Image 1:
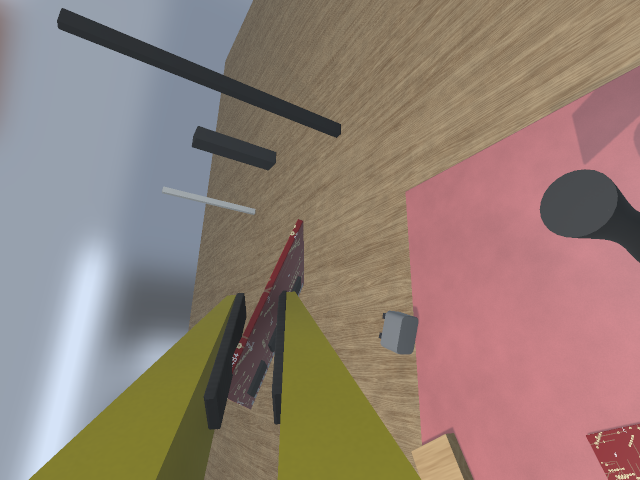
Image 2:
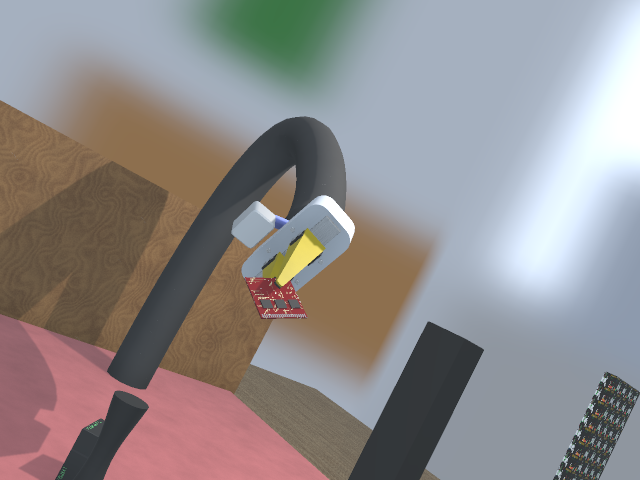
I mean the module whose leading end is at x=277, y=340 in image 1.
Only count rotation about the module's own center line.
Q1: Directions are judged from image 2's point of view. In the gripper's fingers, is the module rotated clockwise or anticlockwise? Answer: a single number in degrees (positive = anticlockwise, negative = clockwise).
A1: +25
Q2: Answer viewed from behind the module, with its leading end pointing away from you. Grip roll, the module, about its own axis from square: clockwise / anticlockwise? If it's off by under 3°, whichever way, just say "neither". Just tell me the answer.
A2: Clockwise
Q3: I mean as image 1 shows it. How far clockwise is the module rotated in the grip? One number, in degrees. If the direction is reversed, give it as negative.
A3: +25
